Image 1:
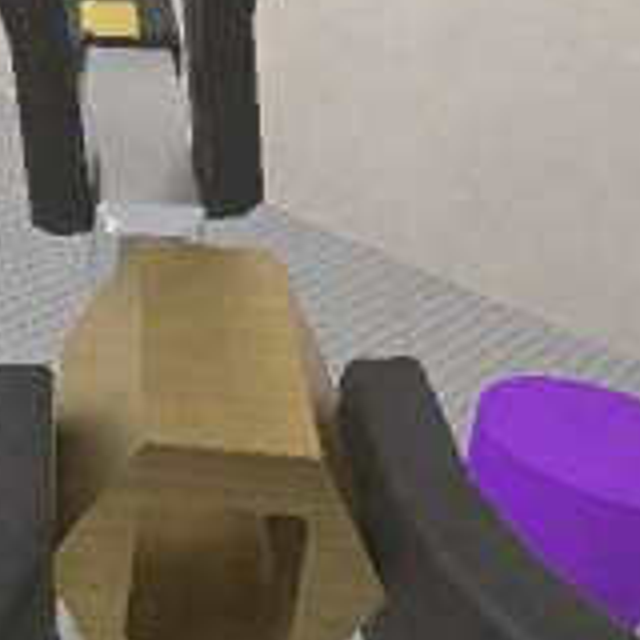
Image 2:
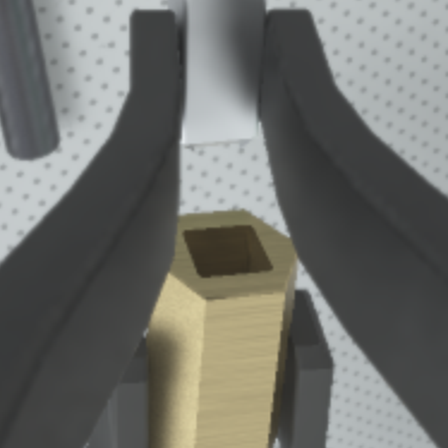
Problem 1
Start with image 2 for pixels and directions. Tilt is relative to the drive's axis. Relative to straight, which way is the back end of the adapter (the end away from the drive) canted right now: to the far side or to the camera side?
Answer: Camera side
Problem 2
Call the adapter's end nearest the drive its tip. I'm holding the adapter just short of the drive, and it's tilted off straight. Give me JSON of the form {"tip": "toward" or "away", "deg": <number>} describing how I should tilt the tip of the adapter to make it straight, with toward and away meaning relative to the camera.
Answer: {"tip": "toward", "deg": 3}
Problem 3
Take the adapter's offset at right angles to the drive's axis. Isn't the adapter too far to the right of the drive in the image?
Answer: Yes
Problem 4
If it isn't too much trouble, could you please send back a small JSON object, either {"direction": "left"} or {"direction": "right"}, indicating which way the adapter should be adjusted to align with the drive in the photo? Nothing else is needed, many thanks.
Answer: {"direction": "left"}
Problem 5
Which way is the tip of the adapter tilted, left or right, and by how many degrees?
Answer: Right, 2 degrees
